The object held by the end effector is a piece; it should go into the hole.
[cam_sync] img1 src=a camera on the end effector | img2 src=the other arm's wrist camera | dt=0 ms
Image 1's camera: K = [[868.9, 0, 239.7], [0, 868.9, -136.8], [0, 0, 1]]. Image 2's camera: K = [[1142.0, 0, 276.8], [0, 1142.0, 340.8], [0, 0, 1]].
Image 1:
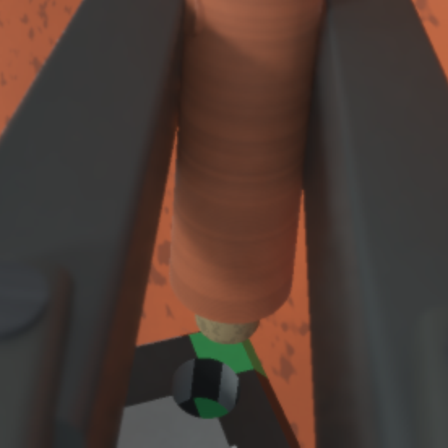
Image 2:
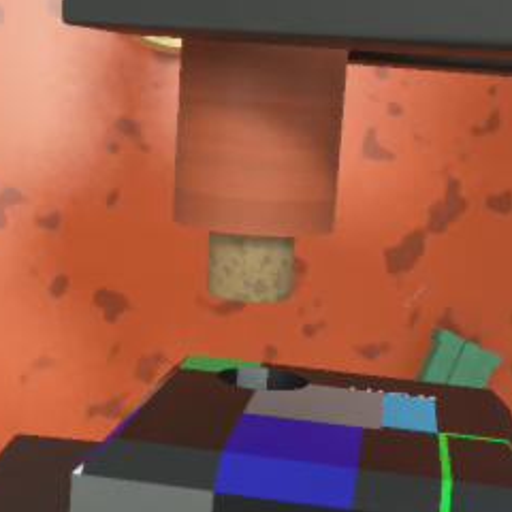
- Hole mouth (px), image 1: x=205, y=387
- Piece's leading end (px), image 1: x=227, y=319
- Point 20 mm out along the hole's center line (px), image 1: x=223, y=233
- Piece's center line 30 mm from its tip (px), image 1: x=247, y=75
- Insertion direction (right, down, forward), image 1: [-0.10, 0.95, 0.29]
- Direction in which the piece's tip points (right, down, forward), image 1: [-0.07, 0.96, 0.28]
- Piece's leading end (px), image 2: x=248, y=294
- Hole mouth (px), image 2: x=262, y=378
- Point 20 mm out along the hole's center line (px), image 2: x=285, y=132
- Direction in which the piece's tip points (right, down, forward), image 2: [-0.07, 0.97, 0.23]
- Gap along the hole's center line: 6.4 mm
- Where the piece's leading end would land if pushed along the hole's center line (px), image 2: x=241, y=368
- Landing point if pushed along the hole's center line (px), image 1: x=221, y=365

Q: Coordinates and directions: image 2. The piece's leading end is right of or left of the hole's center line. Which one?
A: Left

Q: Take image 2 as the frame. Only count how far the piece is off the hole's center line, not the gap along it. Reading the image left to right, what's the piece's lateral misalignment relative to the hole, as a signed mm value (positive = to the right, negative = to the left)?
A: -1.8 mm

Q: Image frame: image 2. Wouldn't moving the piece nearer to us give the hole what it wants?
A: Yes

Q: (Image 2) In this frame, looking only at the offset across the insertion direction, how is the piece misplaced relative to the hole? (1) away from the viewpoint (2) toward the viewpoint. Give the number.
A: 1

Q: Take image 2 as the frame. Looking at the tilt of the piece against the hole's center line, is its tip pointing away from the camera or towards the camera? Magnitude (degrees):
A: Away, 1°

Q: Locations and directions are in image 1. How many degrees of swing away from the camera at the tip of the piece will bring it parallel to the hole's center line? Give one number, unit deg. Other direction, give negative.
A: 0
